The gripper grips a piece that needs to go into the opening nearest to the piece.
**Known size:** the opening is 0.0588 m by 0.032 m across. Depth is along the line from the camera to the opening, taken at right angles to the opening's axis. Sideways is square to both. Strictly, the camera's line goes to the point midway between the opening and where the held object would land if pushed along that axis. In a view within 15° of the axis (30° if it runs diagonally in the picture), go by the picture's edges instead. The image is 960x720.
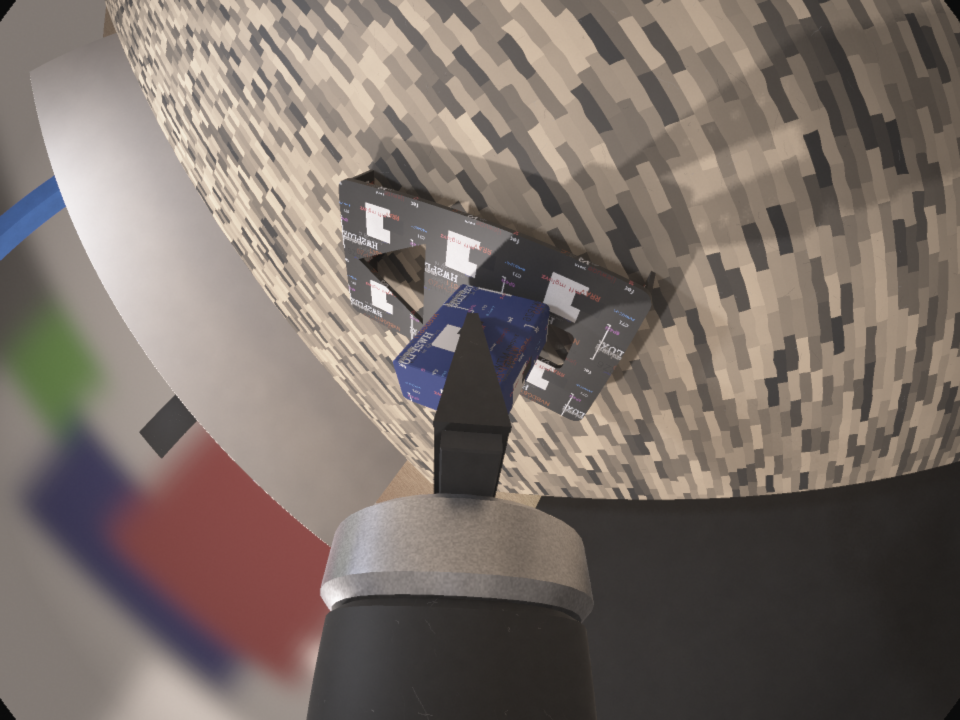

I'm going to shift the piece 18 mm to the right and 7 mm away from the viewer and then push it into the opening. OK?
Not yet. Swing the piece's tail end 2° to the left, pivoting on its leading end. Roll it 11° clockwise, as seen from its tail end. Then make that move, and slide it straight in.

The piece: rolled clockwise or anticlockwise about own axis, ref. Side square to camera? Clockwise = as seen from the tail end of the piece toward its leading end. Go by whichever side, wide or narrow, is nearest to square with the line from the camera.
anticlockwise

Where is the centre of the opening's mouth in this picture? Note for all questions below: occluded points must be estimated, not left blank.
(524, 333)

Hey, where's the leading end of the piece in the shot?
(503, 312)

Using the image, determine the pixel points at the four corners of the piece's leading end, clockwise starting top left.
(460, 283), (549, 304), (545, 342), (464, 320)

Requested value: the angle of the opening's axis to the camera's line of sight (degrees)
44°

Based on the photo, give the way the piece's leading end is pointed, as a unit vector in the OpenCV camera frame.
[0.43, -0.65, 0.63]

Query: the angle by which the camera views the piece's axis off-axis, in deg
43°

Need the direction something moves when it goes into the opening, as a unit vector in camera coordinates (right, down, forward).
[0.47, -0.63, 0.62]

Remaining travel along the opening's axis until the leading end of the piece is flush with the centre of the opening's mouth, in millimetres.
4 mm

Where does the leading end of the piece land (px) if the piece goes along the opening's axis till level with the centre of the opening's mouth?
(506, 309)
